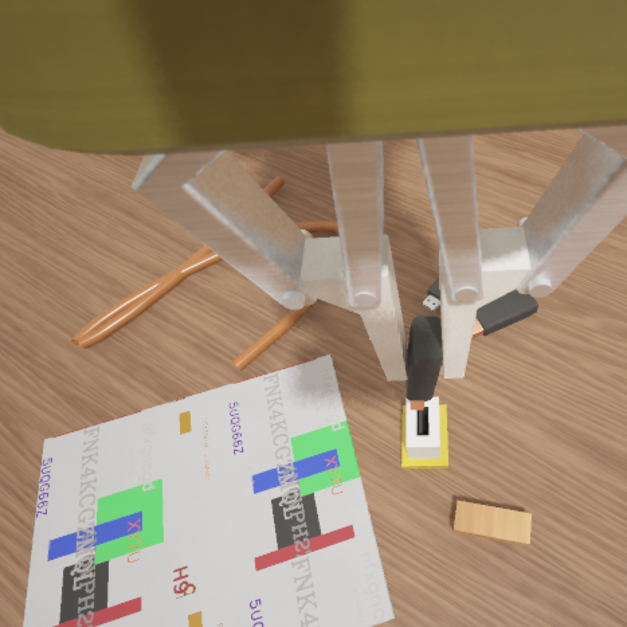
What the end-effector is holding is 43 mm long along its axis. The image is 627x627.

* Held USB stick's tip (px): (416, 394)
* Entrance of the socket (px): (422, 421)
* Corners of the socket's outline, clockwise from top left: (416, 407), (428, 406), (428, 435), (416, 435)
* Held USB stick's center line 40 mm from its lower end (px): (426, 341)
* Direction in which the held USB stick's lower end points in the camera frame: [-0.08, 0.48, 0.88]
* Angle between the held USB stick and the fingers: 7.6°
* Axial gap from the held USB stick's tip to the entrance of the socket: 29 mm
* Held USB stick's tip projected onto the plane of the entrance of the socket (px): (420, 421)
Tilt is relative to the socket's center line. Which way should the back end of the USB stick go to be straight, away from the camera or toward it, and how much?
Away from the camera, 2.2 degrees.
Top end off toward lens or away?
toward
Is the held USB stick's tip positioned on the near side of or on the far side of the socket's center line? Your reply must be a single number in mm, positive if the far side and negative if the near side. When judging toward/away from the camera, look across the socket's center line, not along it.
0
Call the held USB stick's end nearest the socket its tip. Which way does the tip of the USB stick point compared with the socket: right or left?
Left
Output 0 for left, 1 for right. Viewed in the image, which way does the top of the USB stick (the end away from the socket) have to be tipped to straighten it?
0
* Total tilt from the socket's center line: 7.6°
